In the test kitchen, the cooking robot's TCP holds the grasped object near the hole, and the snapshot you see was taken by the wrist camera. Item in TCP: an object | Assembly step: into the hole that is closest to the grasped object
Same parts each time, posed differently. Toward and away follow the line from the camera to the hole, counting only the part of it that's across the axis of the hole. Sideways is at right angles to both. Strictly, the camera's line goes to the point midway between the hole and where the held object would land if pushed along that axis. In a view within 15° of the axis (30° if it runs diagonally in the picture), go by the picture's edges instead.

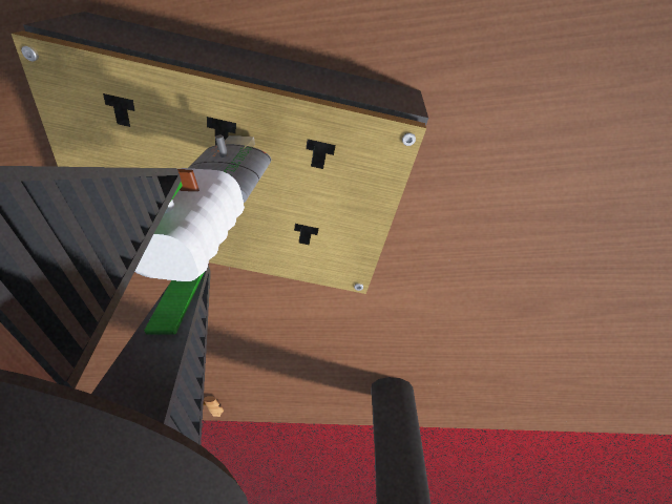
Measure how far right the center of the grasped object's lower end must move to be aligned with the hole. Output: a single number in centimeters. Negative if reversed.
-1.1
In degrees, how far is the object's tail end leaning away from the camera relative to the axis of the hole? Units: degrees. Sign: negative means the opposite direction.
4
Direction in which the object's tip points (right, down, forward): [0.17, -0.66, 0.73]

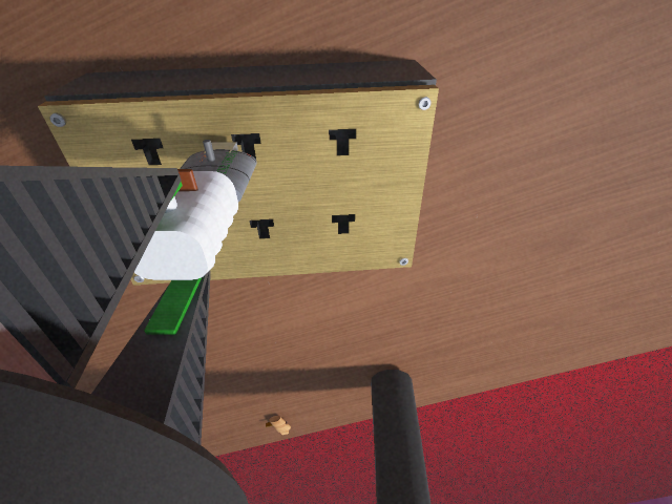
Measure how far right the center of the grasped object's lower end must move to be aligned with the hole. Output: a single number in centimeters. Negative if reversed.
0.7
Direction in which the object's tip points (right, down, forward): [0.02, -0.63, 0.78]

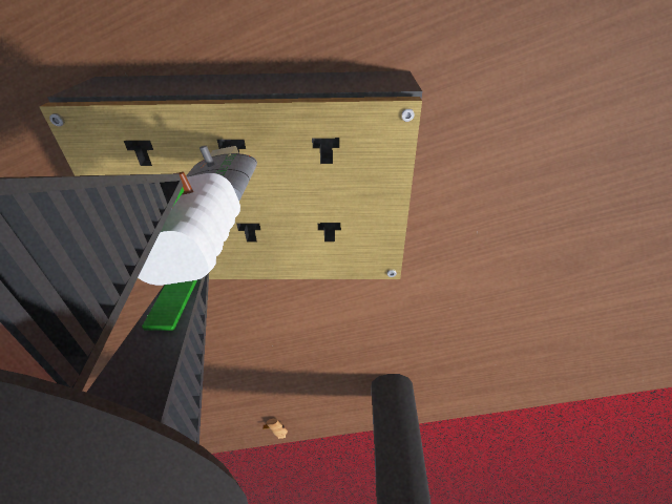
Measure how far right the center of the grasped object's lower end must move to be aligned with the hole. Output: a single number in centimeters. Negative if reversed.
0.0
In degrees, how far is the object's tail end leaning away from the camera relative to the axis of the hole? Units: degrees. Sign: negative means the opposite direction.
0
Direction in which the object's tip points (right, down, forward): [0.03, -0.61, 0.79]
